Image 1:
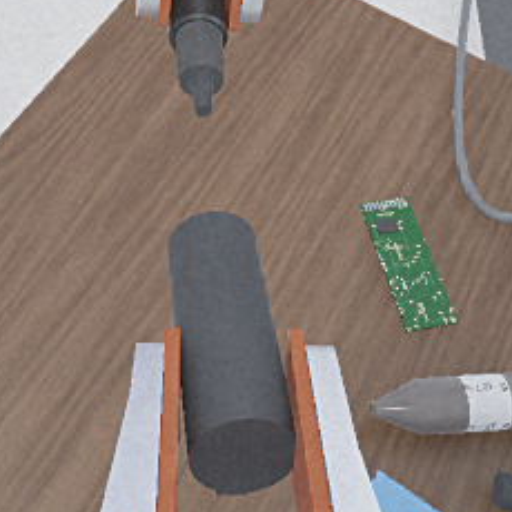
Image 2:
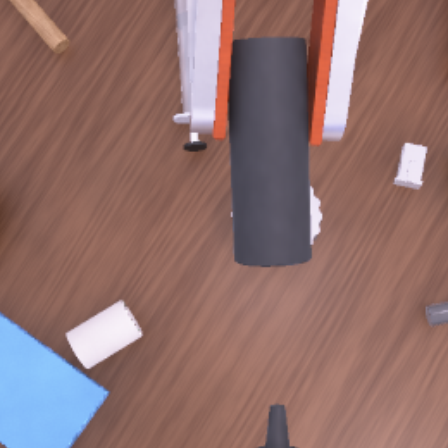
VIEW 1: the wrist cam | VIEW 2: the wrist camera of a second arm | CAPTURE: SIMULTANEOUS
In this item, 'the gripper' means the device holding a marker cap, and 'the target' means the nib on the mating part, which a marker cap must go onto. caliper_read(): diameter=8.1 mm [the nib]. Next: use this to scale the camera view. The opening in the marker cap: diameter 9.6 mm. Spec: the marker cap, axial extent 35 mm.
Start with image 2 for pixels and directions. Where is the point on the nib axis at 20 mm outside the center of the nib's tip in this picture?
(277, 279)
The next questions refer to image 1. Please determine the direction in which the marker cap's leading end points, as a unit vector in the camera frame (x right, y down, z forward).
[-0.10, -0.49, 0.87]
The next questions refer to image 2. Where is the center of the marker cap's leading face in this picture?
(272, 260)
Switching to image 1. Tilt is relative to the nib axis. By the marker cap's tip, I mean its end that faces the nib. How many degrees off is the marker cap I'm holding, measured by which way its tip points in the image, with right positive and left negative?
-4°
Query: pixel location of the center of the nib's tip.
(203, 111)
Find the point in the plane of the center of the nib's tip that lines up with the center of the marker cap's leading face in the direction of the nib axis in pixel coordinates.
(204, 127)
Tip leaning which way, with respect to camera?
Away from the camera.
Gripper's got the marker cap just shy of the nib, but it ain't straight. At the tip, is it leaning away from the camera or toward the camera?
Away
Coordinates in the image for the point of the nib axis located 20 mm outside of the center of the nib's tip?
(209, 211)
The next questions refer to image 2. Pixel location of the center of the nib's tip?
(277, 405)
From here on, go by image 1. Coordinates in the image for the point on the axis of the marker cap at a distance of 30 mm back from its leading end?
(238, 420)
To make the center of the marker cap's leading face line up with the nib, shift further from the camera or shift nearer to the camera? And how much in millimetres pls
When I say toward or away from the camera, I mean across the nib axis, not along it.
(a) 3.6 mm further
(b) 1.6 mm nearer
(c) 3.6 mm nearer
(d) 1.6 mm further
c
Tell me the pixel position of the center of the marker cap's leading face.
(211, 244)
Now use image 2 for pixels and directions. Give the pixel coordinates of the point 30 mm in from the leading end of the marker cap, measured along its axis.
(266, 73)
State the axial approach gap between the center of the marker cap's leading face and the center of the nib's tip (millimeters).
23.1 mm
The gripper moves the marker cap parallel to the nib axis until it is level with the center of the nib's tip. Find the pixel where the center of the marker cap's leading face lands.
(273, 401)
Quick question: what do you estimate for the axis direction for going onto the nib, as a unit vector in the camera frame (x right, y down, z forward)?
[0.00, 1.00, -0.02]
